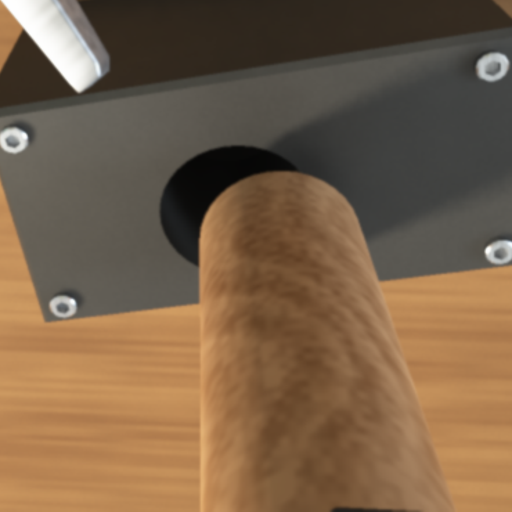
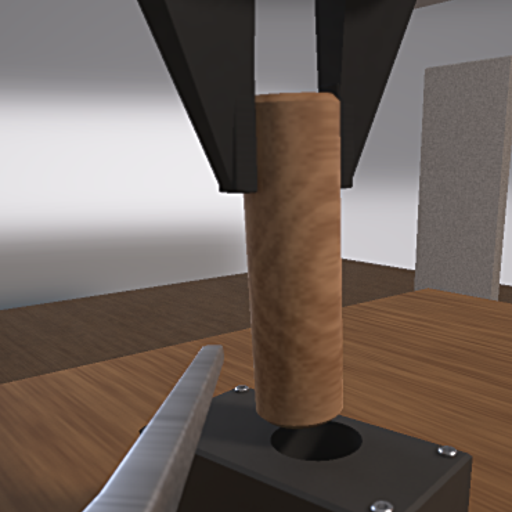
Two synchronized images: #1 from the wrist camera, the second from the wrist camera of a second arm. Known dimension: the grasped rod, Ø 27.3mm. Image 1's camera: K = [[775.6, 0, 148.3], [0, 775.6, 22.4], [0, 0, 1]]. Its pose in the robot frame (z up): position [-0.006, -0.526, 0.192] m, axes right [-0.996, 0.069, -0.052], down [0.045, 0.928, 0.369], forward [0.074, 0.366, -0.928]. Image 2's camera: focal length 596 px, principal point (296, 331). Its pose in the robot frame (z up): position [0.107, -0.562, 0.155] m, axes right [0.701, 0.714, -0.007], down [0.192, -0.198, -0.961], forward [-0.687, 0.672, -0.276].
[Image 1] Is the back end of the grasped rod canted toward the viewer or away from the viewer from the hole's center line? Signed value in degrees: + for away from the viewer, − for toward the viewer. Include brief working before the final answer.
If it were straight, the grasped rod would be seen about 37° from end-on
It's seen about 35° from end-on
Its back end leans 37 - 35 = 2° toward the viewer, so its tip points away from the viewer
So: -2
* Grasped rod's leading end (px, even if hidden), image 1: (278, 234)
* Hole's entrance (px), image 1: (237, 212)
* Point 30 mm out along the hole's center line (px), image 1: (248, 334)
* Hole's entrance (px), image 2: (316, 438)
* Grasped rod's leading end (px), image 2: (299, 411)
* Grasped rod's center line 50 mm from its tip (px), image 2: (294, 253)
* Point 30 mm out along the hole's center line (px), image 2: (316, 346)
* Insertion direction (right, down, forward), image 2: [0.01, 0.96, 0.28]
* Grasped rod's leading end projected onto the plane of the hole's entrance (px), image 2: (299, 432)
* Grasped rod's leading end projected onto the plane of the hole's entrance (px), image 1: (274, 210)
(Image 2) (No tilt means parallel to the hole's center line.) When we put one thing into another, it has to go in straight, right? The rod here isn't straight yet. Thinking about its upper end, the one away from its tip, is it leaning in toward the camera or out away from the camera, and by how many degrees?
In toward the camera, 2 degrees.
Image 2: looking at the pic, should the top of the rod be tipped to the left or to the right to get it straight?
right
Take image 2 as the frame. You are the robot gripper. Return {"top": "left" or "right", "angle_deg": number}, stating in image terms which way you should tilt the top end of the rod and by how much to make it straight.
{"top": "right", "angle_deg": 2}
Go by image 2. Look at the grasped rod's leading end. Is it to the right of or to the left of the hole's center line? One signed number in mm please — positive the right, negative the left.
-5.1
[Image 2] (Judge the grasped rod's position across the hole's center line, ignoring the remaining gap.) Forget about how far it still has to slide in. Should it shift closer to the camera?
Yes
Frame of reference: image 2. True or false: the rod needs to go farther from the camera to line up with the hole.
False
